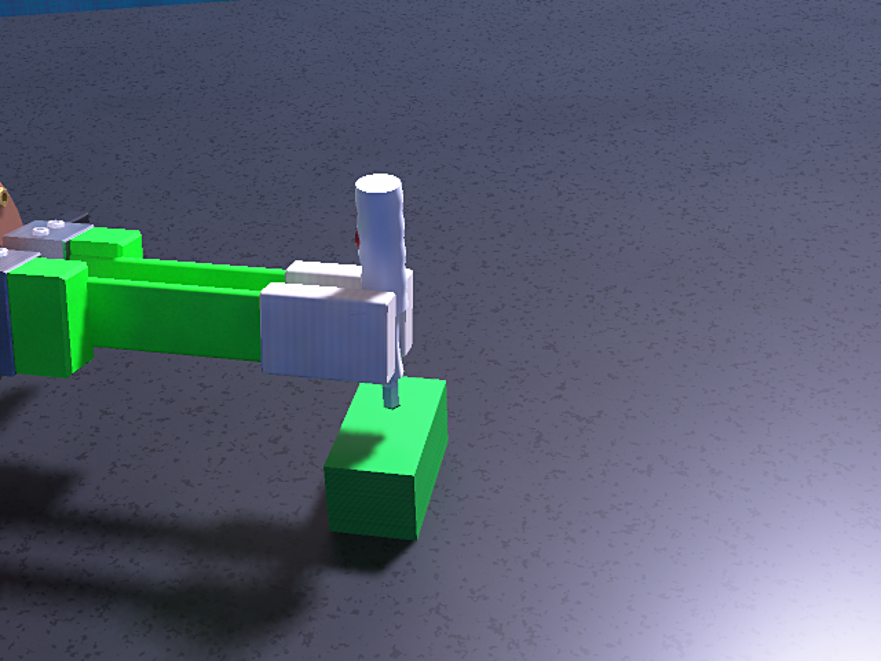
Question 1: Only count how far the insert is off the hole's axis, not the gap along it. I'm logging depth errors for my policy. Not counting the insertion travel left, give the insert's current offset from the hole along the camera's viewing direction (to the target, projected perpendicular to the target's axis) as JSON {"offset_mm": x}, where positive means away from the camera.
{"offset_mm": -9.8}
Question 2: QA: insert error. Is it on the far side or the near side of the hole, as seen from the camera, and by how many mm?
Near side, 9.8 mm
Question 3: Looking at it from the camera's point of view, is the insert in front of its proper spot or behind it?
front
